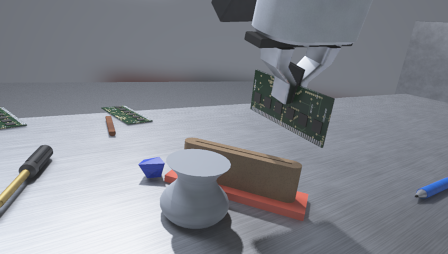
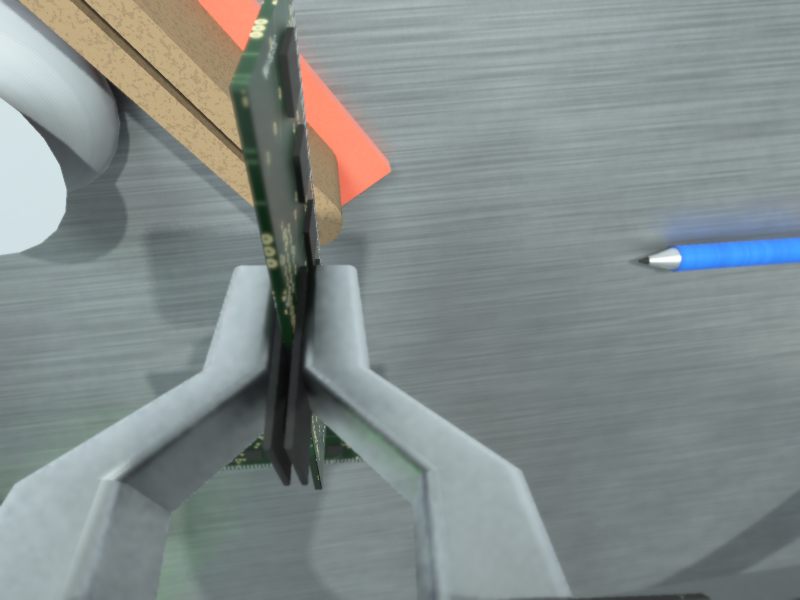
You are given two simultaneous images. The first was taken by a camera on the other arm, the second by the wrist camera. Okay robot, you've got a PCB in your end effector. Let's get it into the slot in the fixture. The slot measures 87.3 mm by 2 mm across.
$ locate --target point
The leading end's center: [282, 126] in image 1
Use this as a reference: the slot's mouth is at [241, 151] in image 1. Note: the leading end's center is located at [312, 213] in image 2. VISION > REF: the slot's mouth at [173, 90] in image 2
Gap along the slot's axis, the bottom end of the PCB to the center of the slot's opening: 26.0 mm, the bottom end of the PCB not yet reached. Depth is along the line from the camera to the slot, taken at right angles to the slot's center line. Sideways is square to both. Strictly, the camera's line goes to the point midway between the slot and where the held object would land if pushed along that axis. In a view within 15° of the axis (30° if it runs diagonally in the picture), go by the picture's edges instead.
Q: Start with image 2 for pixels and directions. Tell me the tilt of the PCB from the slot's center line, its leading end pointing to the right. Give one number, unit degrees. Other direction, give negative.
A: 3
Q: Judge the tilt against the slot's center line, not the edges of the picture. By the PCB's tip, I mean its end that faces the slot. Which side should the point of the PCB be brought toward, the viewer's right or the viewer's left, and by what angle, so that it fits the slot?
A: The viewer's left, 3°
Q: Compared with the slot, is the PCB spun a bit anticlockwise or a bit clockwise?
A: clockwise
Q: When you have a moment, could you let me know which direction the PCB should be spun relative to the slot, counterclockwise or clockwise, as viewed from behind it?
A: Counterclockwise
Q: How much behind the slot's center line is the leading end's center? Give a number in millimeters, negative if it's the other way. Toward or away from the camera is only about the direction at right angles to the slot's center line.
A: 4.9
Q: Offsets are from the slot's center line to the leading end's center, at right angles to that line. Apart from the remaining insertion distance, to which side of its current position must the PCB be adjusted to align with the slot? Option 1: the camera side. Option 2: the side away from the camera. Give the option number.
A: 1
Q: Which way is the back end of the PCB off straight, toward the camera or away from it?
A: Away from the camera, by 5°.
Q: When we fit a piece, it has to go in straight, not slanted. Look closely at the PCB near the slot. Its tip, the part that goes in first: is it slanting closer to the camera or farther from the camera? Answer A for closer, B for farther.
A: A
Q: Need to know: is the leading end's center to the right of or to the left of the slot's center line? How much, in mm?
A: Right, 31.2 mm
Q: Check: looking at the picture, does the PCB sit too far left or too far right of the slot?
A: Too far right
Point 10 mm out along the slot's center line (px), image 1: [243, 140]
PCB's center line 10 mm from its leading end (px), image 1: [284, 115]
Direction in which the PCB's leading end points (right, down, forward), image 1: [-0.08, 0.91, 0.40]
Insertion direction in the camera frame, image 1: [-0.11, 0.95, 0.30]
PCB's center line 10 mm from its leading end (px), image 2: [308, 245]
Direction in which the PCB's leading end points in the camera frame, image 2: [-0.04, -0.73, 0.68]
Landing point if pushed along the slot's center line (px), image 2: [311, 152]
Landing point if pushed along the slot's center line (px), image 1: [277, 154]
